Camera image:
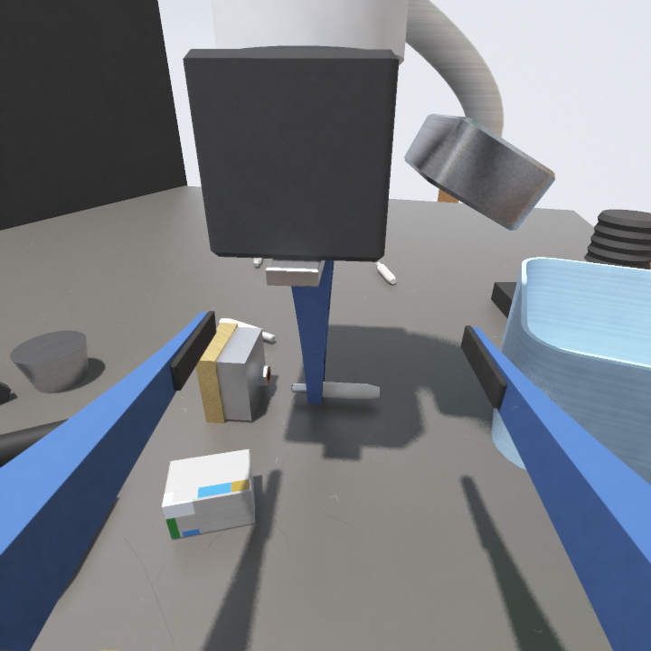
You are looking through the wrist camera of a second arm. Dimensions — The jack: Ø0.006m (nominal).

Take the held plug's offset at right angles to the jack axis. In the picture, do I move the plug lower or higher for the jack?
Move it higher in the picture.

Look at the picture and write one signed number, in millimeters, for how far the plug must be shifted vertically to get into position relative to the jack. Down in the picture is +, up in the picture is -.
-6.3 mm

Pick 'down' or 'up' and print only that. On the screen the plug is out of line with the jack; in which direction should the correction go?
up
